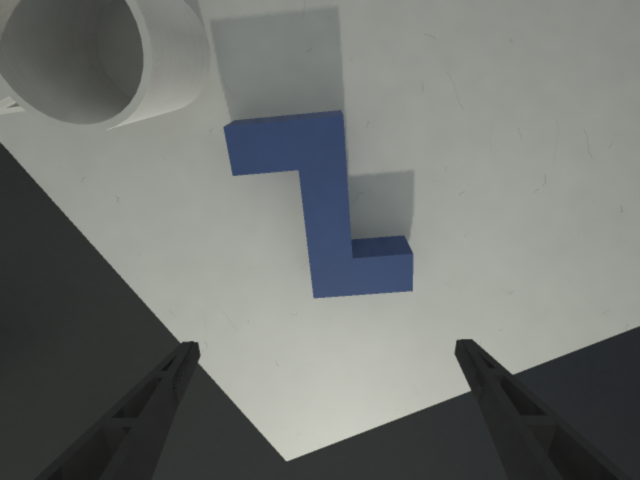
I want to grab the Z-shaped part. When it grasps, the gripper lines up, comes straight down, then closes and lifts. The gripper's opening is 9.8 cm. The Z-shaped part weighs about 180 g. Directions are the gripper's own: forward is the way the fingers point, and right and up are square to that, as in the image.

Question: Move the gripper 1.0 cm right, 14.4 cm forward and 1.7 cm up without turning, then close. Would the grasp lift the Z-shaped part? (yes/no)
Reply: yes

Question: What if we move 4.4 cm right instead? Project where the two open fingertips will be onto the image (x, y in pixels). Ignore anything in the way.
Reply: [314, 347] and [571, 345]

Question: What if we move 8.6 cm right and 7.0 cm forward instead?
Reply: [392, 261] and [571, 259]

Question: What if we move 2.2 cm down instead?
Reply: [206, 390] and [447, 388]

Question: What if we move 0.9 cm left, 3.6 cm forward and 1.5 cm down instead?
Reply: [208, 323] and [409, 321]
